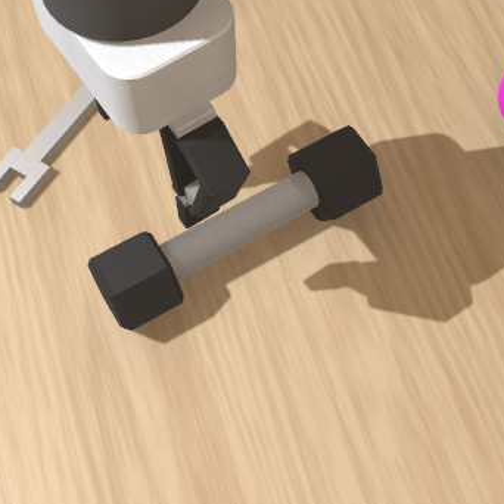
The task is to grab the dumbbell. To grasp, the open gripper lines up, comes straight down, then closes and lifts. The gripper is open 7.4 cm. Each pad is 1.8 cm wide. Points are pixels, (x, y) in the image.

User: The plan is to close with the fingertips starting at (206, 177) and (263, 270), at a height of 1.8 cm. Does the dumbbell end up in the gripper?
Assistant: Yes.
